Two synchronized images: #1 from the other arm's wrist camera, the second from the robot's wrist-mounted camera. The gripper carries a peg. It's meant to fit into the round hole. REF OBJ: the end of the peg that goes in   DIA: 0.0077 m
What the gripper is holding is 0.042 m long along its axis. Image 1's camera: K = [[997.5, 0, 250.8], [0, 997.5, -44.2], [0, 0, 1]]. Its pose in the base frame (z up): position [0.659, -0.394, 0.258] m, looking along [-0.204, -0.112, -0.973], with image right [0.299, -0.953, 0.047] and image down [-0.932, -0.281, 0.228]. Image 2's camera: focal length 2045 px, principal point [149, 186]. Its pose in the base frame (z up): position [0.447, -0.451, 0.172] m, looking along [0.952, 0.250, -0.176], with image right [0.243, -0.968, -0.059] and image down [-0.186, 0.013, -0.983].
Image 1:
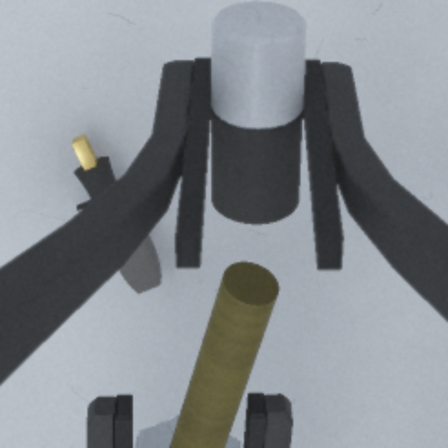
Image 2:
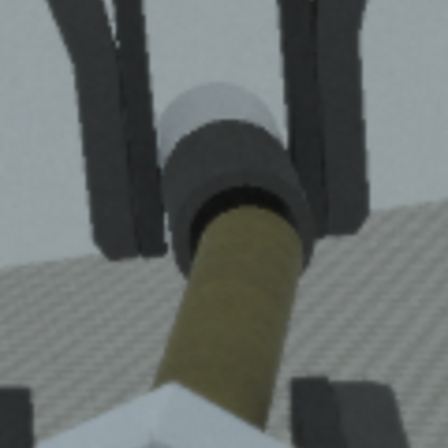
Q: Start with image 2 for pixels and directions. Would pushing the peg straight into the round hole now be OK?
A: No. Tilt the peg's tail end 14 degrees to the right, pivoting on its tip. Shift the peg 0.30 cm further from the camera. Then guide it straight in.
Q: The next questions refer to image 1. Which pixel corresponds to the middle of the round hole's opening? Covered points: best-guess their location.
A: [255, 197]
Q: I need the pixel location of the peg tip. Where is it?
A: [251, 283]
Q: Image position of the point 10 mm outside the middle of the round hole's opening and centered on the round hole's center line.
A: [253, 259]
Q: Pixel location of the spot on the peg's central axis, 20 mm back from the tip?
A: [216, 387]
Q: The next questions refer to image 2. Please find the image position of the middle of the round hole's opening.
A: [243, 238]
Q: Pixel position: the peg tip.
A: [251, 255]
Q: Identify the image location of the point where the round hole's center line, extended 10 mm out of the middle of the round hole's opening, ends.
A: [257, 284]
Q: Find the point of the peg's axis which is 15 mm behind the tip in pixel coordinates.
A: [224, 350]
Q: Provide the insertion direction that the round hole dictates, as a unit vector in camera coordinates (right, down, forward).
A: [-0.06, -0.32, 0.95]
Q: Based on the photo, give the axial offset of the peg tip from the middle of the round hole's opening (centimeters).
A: 1.15
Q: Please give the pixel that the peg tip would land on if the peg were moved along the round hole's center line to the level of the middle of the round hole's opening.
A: [236, 204]
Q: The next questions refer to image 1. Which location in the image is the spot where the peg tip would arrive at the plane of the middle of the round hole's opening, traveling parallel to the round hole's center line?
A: [252, 210]
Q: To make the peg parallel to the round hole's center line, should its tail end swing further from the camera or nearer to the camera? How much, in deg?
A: 4 degrees nearer
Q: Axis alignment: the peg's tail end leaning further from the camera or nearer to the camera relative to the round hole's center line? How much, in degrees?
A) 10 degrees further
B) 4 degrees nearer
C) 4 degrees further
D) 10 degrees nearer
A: C
